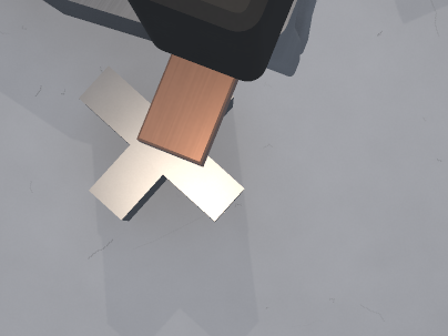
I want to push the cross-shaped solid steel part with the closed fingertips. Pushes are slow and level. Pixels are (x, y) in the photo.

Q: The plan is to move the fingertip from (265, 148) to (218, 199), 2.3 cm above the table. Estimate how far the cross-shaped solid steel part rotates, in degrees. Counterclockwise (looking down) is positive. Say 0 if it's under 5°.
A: -26
